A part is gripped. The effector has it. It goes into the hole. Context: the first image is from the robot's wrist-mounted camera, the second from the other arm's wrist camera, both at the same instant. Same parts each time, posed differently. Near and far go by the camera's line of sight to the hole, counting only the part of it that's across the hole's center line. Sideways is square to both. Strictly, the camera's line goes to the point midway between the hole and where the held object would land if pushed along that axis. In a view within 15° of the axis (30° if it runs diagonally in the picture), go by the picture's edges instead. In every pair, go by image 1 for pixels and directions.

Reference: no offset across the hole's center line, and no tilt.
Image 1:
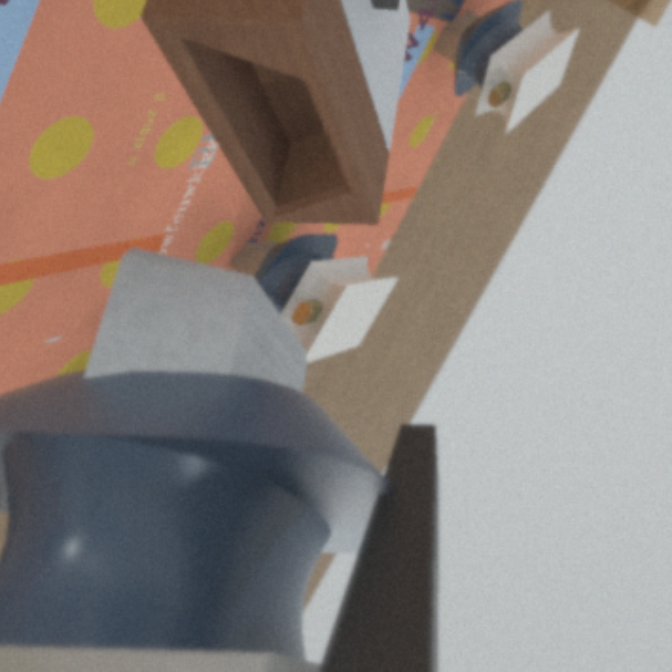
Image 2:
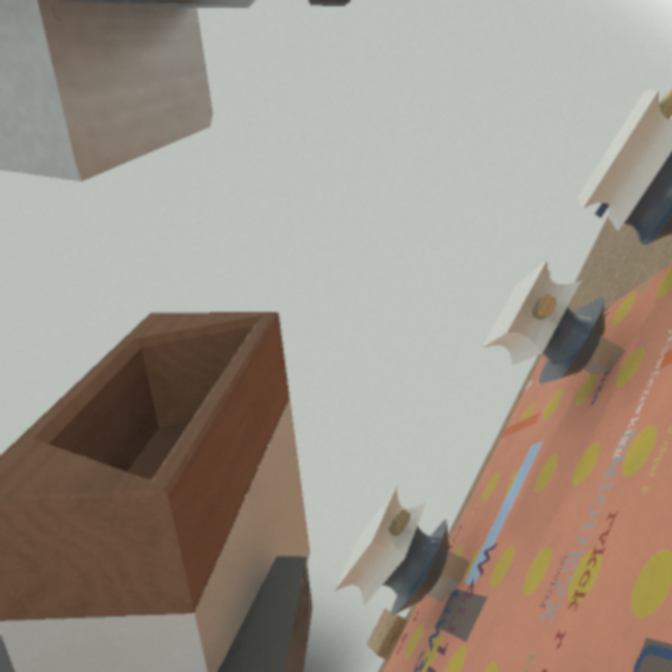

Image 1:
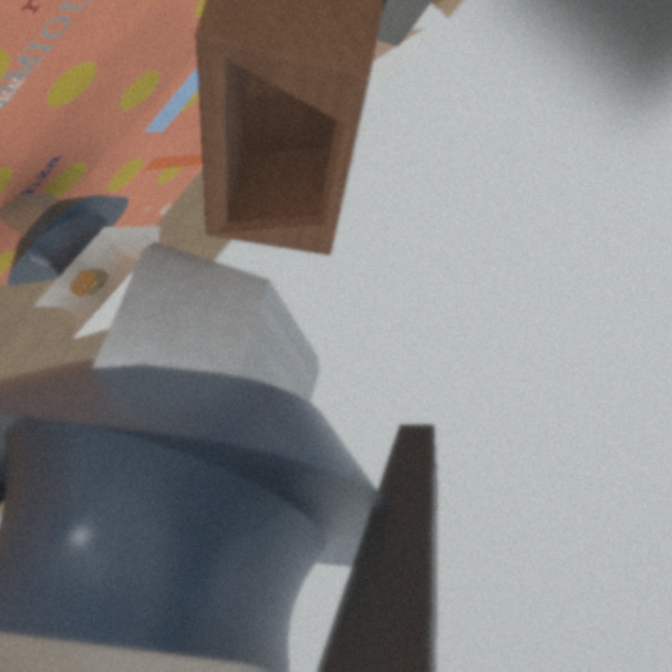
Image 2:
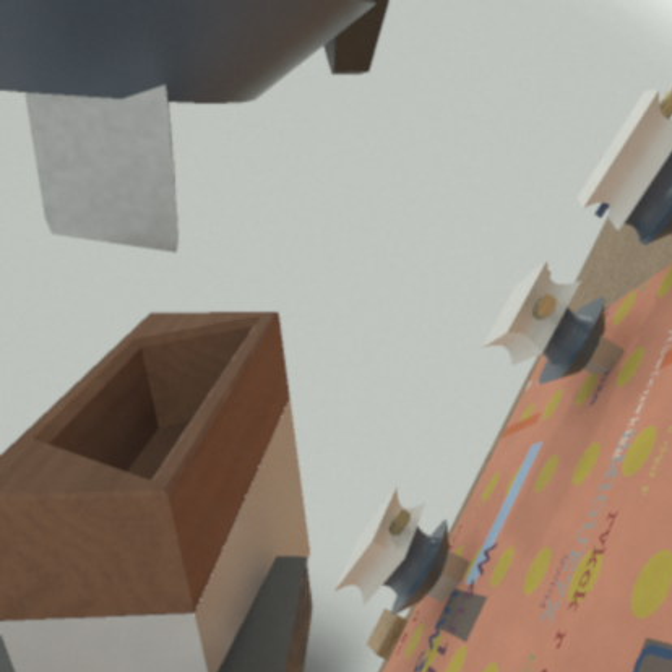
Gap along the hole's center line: 19 mm
